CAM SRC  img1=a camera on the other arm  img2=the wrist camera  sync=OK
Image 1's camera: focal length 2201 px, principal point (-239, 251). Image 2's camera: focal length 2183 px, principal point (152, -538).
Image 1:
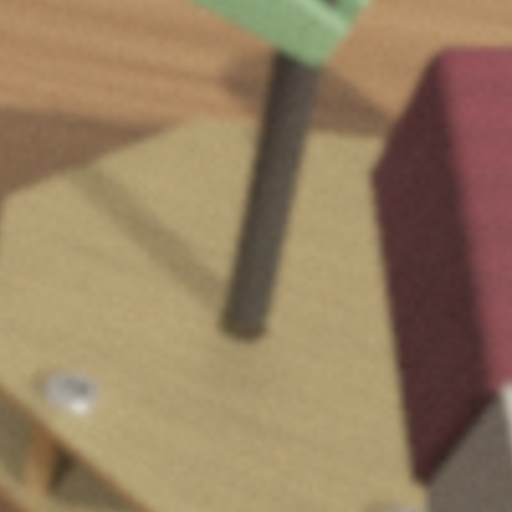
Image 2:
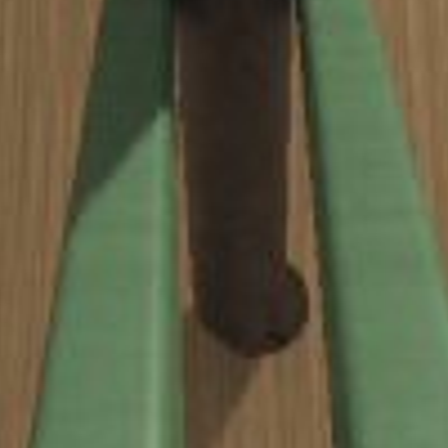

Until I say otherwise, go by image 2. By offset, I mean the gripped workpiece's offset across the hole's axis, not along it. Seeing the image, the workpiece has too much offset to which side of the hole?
The left
